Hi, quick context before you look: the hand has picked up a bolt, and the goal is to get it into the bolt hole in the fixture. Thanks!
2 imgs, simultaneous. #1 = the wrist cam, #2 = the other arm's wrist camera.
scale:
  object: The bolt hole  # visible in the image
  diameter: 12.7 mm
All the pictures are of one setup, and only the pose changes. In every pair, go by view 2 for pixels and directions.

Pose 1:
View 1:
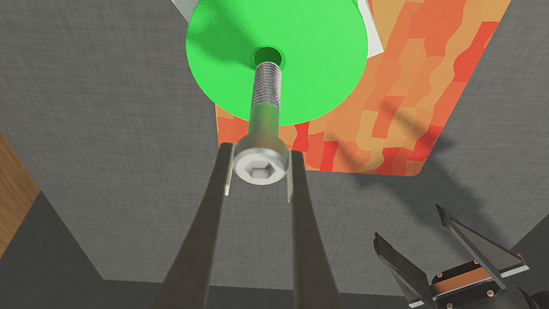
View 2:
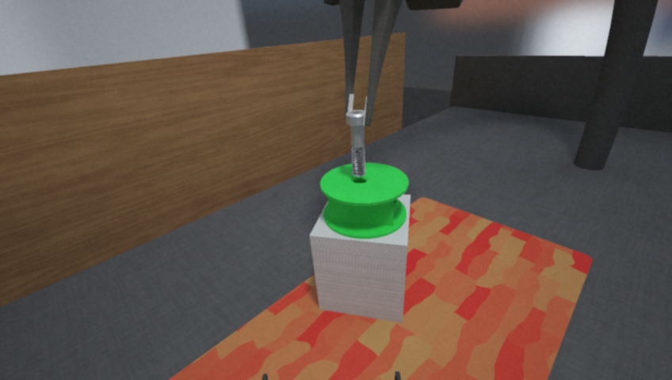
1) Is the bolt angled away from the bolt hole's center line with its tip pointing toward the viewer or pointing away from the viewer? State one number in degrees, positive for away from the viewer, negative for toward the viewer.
0
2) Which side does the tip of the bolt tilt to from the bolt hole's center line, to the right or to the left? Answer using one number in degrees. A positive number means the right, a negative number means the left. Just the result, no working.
0
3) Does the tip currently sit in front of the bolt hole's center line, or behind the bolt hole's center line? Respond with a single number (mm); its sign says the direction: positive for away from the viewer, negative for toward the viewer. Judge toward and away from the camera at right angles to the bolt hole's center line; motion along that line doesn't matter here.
-1.7
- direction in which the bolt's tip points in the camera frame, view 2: [0.07, 0.88, 0.48]
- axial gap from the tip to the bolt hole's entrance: 6.0 mm

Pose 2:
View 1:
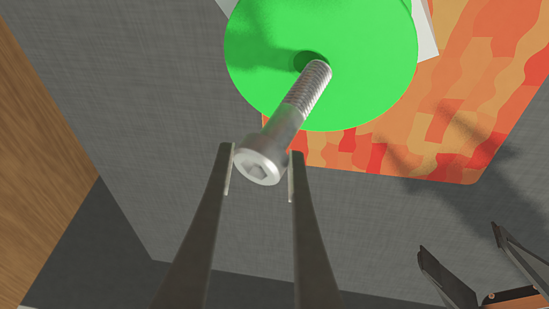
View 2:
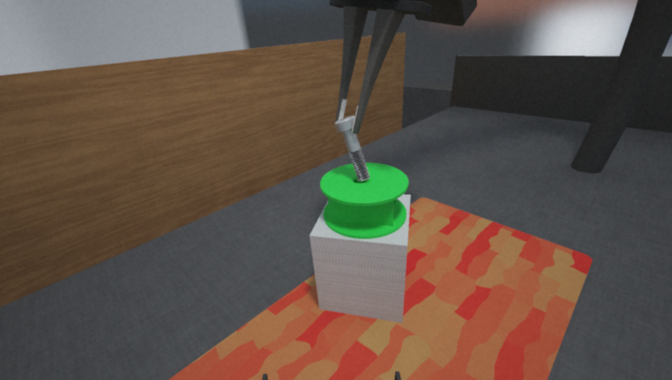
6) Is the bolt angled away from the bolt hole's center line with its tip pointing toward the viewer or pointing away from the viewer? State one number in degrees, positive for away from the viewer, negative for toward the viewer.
-9
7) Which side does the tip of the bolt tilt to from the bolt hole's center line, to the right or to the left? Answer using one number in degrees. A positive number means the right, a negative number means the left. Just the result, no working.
16
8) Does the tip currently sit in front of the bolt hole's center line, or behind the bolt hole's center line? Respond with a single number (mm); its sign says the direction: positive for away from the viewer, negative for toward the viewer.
-4.0
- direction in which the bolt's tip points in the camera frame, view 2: [0.33, 0.90, 0.30]
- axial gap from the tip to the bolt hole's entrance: 2.2 mm

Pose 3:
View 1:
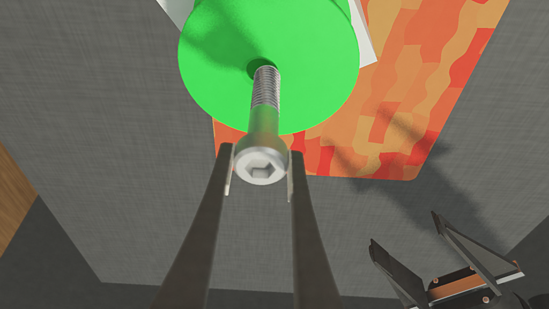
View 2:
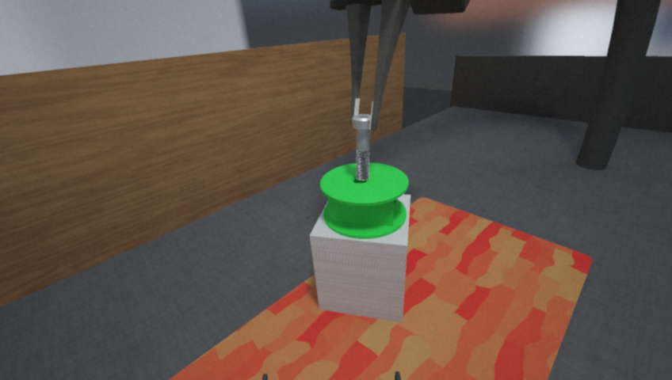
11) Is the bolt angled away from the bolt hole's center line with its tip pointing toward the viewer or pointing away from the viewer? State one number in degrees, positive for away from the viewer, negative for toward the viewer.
-2
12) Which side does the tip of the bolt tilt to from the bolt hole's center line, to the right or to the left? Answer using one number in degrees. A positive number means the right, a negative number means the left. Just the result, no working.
-2
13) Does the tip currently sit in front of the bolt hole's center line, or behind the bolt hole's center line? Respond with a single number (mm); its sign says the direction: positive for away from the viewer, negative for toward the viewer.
-2.4
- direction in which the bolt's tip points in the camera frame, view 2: [0.03, 0.89, 0.46]
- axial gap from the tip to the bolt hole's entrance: 2.2 mm

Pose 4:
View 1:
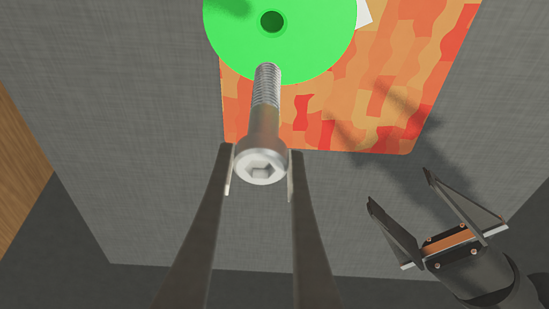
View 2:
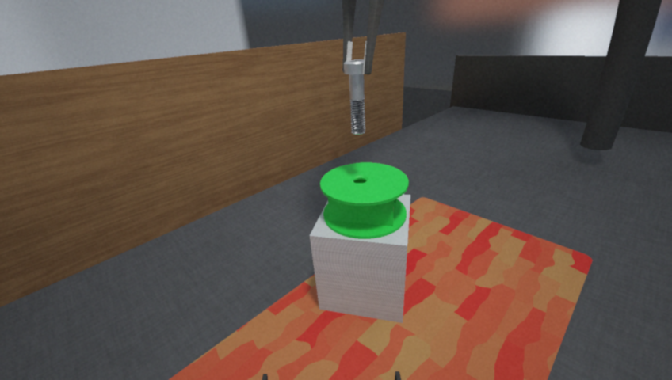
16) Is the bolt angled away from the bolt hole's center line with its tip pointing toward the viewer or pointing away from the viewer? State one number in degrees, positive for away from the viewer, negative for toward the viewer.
0
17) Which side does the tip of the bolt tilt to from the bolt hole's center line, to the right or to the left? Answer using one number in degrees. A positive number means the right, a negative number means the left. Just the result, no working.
0
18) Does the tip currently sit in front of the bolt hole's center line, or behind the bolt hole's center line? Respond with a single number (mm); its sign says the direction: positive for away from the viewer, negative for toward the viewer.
0.0
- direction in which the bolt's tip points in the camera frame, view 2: [0.07, 0.87, 0.48]
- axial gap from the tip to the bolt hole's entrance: 45.0 mm
